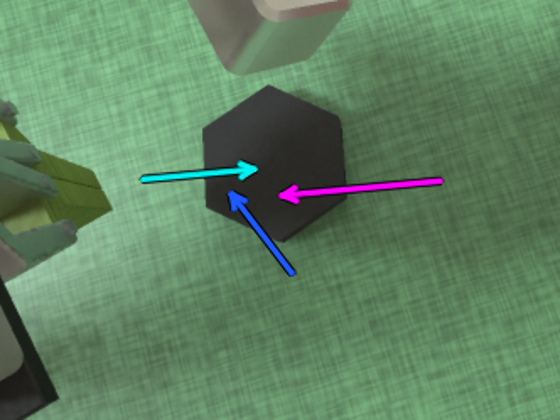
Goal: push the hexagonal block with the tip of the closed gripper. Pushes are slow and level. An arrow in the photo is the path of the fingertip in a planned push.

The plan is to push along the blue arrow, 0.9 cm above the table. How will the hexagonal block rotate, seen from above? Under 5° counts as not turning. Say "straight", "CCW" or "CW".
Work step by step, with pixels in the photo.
The push goes from (292, 273) to (231, 194).
In the photo, it goes mostly up.
The center of mass is at (276, 164).
The push's line passes left of the center of mass.
Pushing up, left of the center of mass, turns it clockwise.
Answer: CW
